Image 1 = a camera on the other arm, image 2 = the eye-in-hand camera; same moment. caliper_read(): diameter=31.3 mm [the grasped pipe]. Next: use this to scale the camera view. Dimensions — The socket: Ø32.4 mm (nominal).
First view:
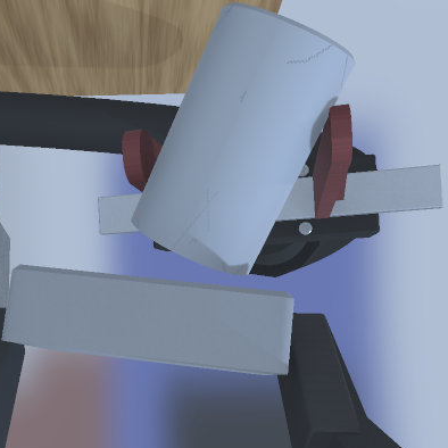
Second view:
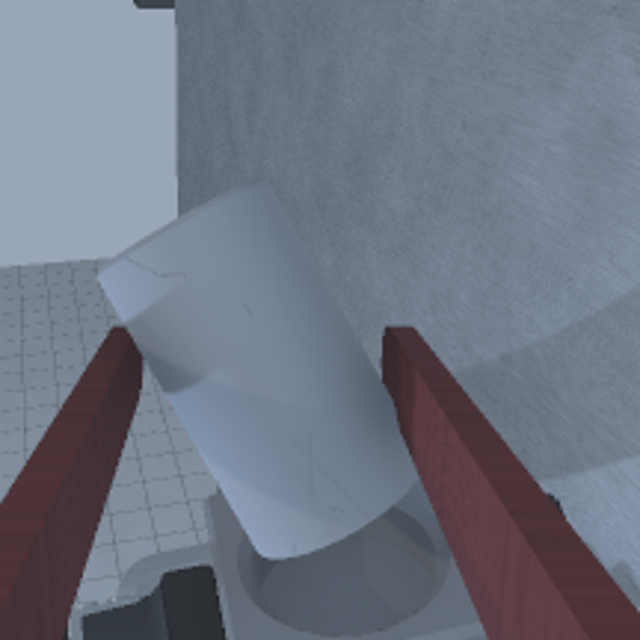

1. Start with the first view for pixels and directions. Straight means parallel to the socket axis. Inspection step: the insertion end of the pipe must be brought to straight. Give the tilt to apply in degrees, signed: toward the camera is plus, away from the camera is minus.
24°
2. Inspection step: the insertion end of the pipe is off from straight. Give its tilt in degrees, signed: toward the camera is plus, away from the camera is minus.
-24°
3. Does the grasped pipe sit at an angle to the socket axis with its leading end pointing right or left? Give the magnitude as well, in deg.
Left, 19°
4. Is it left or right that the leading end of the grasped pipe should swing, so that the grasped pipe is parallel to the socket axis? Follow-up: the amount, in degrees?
Right, 19°
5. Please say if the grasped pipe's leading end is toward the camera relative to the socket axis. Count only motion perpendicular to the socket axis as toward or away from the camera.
No
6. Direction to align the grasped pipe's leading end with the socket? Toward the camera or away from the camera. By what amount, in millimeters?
Toward, 2.1 mm
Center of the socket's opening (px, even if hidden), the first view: (185, 295)
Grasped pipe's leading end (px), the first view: (190, 244)
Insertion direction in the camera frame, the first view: [-0.12, 0.98, -0.13]
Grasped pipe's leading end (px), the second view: (338, 498)
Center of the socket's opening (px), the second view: (341, 550)
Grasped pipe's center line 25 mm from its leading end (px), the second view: (262, 367)
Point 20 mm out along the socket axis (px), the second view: (330, 455)
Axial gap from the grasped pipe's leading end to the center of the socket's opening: 12.8 mm
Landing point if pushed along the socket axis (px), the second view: (345, 558)
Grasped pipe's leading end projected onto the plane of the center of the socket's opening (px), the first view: (184, 296)
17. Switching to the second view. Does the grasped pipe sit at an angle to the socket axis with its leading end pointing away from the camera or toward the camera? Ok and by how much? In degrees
Toward, 19°
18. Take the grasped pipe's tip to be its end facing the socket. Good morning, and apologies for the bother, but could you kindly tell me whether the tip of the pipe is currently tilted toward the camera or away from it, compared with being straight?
Toward
